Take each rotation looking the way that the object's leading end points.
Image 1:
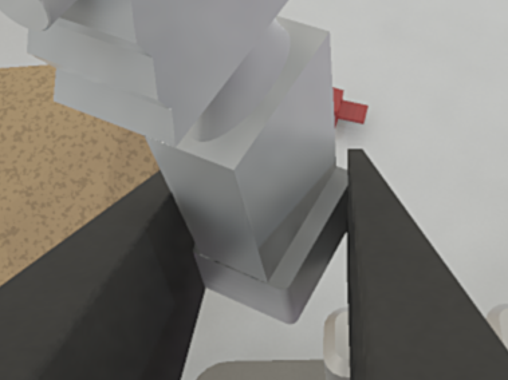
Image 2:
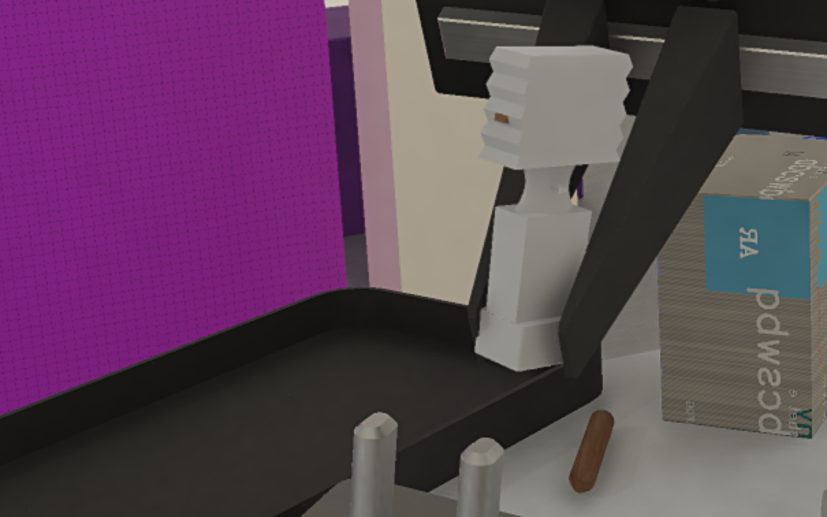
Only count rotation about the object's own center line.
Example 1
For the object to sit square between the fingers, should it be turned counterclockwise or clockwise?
counterclockwise

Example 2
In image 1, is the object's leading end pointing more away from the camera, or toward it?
away
